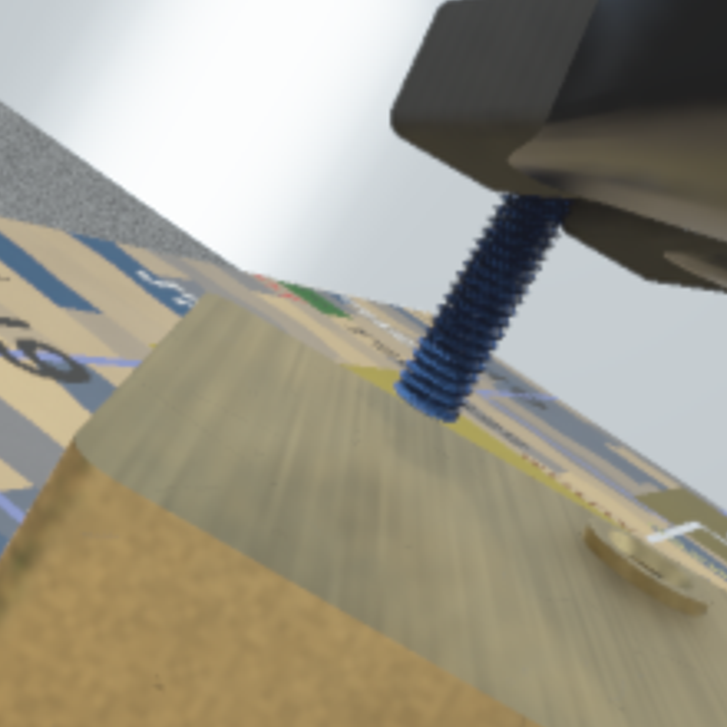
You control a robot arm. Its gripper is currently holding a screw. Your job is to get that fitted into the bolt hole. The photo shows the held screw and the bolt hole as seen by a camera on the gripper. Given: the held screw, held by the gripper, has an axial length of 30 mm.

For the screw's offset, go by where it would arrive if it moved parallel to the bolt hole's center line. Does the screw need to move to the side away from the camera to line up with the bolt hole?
Yes
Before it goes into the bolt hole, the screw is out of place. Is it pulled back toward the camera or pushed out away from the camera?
Pulled back
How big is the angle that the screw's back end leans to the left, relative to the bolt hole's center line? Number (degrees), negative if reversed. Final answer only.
1
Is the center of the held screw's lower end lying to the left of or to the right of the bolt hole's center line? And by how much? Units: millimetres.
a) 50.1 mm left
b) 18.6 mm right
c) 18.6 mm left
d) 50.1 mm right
c
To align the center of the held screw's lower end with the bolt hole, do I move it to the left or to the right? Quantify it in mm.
Right, 18.6 mm
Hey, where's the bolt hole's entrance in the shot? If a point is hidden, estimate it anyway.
(649, 559)
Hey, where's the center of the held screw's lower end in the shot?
(424, 404)
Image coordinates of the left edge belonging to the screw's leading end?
(393, 385)
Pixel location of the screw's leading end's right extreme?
(455, 423)
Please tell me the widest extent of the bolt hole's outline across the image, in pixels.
76 px
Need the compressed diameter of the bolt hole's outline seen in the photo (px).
14 px
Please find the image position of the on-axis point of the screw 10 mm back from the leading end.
(498, 272)
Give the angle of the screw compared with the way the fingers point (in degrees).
72°
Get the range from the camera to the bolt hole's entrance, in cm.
11.2 cm
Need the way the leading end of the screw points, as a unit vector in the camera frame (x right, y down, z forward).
[-0.49, 0.87, 0.01]
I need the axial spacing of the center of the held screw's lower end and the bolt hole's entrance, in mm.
3.0 mm
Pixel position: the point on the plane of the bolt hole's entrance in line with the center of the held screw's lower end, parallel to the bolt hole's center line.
(400, 444)
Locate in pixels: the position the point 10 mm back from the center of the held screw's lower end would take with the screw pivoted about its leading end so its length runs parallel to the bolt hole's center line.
(502, 273)
